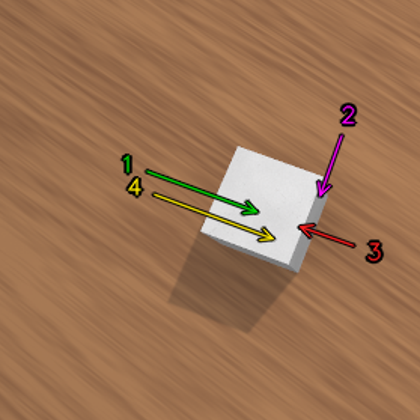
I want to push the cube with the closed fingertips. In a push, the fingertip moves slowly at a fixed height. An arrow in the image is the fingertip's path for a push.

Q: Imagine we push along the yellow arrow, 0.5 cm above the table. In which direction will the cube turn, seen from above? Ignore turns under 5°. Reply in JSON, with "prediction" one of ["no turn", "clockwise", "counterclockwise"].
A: {"prediction": "counterclockwise"}
